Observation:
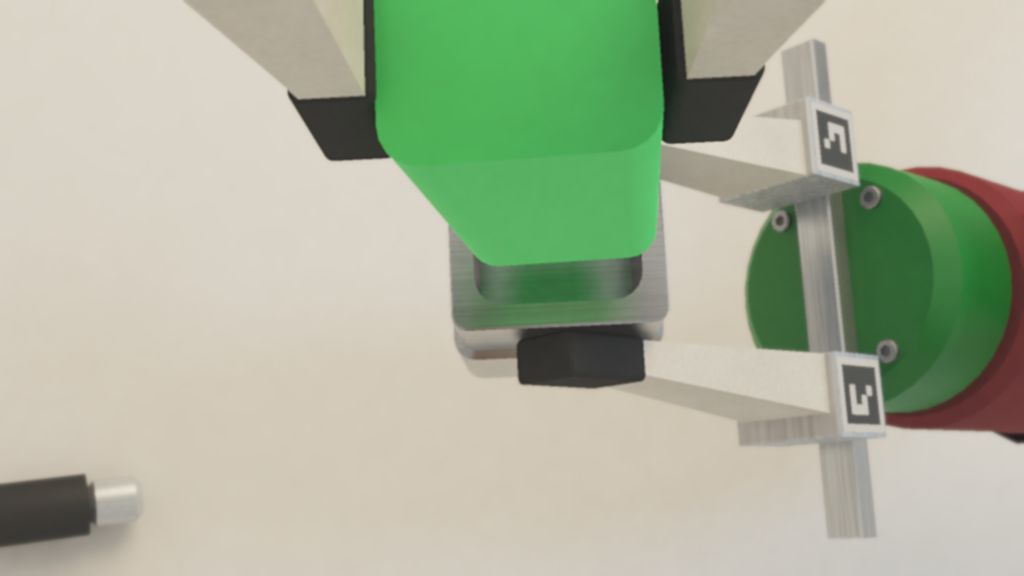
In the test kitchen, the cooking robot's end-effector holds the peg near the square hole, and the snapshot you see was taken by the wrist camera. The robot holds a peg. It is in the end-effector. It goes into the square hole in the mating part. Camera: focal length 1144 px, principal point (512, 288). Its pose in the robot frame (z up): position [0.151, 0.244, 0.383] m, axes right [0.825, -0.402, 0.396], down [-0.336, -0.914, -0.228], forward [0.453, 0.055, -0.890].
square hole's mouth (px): (555, 219)
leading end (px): (558, 169)
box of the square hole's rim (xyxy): [468, 135, 644, 306]
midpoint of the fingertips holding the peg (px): (525, 90)
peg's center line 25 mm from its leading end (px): (543, 119)
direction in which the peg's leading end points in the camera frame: [0.11, 0.14, 0.98]
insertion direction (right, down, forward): [0.03, 0.20, 0.98]
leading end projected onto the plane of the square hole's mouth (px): (556, 221)
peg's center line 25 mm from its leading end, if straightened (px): (560, 108)

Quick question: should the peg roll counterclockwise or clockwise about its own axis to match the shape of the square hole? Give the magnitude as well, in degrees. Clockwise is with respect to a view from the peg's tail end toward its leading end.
0°

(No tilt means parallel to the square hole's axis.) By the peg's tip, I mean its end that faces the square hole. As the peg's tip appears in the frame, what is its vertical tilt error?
Tip tilted up

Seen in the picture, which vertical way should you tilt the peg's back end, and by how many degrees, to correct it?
Up, 3°

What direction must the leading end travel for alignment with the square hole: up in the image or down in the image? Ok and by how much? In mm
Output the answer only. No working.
0 mm

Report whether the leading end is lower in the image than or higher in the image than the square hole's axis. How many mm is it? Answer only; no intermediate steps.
0 mm

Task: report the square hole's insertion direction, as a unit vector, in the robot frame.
[0.40, -0.14, -0.90]

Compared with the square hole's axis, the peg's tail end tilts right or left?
left

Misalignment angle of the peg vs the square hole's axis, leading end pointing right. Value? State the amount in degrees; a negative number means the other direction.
5

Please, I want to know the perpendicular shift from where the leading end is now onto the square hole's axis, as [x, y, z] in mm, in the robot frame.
[-0.1, 0.3, -0.1]
